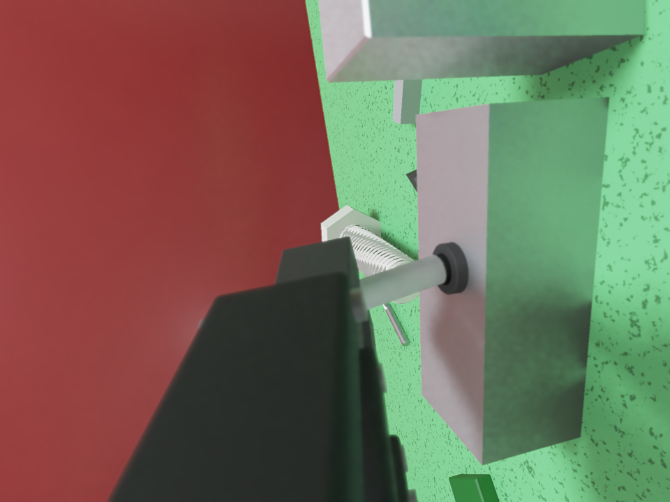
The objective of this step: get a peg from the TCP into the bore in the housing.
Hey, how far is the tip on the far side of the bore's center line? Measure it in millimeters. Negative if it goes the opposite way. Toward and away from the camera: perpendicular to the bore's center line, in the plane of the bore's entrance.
0.6
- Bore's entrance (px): (443, 269)
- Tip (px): (439, 268)
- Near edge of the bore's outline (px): (451, 268)
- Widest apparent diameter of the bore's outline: 33 px
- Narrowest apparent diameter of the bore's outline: 16 px
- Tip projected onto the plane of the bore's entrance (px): (441, 268)
